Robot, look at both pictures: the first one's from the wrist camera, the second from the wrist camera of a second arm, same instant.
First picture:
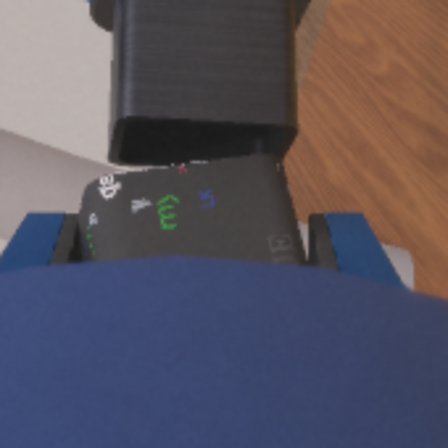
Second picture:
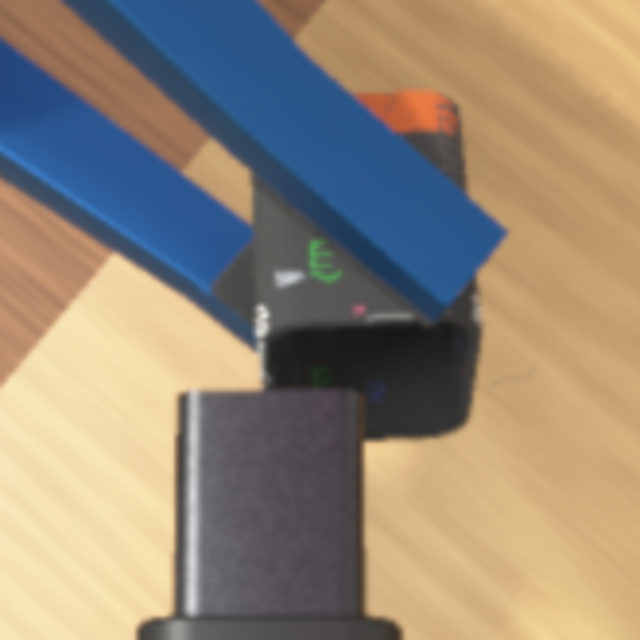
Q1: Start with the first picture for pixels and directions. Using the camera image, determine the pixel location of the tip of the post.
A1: [200, 146]
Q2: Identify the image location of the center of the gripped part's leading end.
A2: [177, 193]
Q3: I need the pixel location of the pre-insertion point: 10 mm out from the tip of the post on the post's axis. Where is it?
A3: [200, 220]
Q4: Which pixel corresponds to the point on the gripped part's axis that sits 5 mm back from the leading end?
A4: [184, 227]
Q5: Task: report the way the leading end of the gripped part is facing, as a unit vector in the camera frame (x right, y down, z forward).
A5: [-0.22, -0.87, 0.44]
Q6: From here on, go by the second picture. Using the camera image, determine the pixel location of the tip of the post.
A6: [270, 420]
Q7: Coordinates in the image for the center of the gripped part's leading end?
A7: [369, 384]
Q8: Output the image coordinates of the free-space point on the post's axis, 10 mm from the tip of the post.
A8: [270, 321]
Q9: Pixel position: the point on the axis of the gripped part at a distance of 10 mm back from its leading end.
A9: [362, 294]
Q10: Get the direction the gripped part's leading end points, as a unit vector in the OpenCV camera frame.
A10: [0.04, 0.89, -0.46]
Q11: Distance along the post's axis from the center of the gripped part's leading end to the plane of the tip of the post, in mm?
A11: 3 mm
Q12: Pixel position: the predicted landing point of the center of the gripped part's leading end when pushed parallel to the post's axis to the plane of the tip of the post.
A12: [369, 415]
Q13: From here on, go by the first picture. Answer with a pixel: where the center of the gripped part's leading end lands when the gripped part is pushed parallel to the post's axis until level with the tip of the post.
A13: [177, 171]
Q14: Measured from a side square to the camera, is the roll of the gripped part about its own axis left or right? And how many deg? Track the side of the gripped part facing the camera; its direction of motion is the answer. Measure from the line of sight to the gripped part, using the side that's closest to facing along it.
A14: right, 13°
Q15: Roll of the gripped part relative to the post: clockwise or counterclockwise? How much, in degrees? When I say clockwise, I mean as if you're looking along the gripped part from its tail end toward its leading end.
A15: clockwise, 1°
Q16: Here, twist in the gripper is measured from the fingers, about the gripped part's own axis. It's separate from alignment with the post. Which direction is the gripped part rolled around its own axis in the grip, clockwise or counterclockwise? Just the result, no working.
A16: clockwise
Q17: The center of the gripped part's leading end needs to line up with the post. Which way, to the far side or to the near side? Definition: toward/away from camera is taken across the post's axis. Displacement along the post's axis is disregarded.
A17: near side
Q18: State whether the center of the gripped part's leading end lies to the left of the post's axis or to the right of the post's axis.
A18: left
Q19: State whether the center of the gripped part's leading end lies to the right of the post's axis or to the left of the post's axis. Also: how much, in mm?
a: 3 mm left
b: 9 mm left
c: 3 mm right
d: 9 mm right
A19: a
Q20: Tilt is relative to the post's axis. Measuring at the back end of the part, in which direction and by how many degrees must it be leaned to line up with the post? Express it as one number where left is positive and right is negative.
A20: +12°
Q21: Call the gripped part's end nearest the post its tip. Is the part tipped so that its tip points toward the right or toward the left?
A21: Its tip points toward the left.
